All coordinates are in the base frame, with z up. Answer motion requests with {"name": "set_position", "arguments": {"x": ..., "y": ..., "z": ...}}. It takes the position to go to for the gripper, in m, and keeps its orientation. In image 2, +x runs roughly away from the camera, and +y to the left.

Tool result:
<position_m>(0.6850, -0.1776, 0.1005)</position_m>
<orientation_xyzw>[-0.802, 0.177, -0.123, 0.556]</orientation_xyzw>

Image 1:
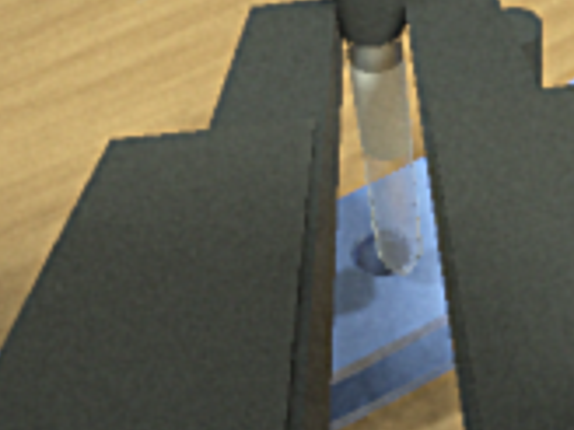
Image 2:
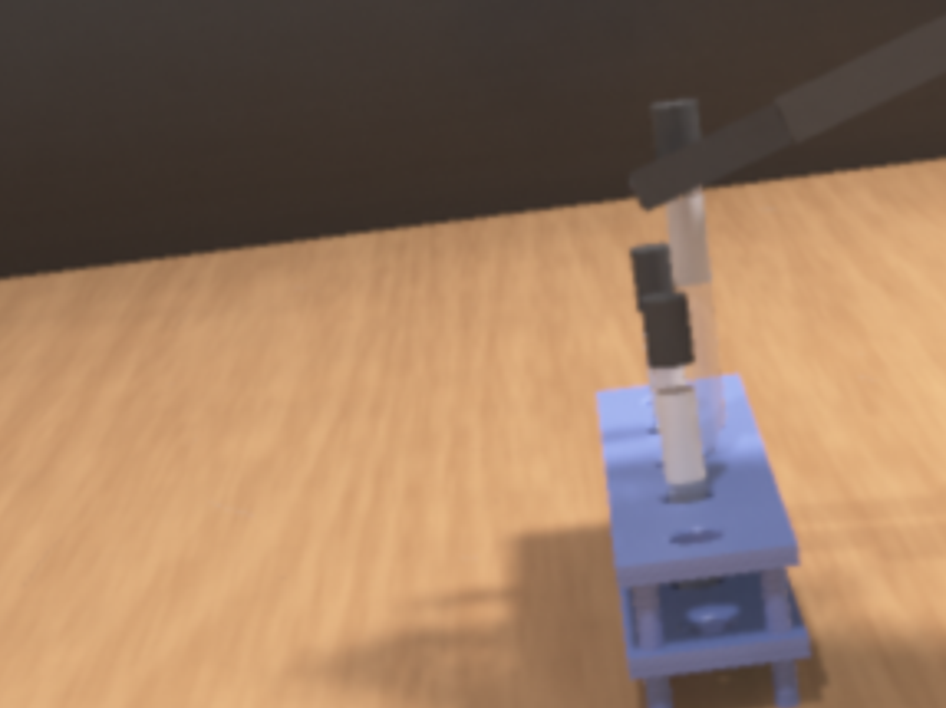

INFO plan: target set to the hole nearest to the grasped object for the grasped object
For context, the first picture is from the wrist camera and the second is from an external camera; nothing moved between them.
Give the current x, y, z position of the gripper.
(0.6850, -0.1776, 0.1005)
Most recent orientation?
[-0.802, 0.177, -0.123, 0.556]
